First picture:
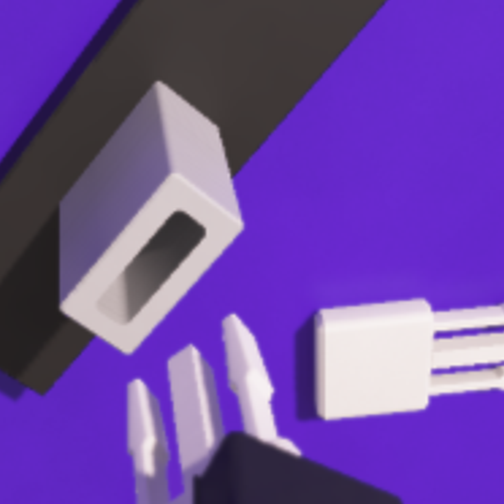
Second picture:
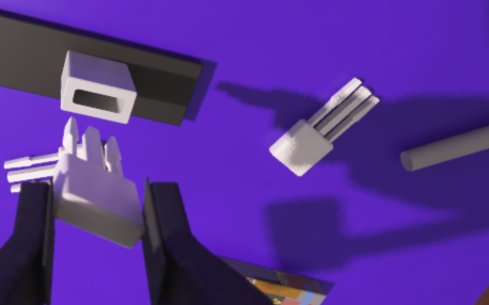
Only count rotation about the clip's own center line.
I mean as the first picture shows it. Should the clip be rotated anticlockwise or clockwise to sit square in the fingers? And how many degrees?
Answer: 28 degrees anticlockwise

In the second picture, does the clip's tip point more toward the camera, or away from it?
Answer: away

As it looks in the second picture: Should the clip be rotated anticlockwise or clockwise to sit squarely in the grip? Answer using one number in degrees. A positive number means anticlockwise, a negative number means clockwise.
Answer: 28
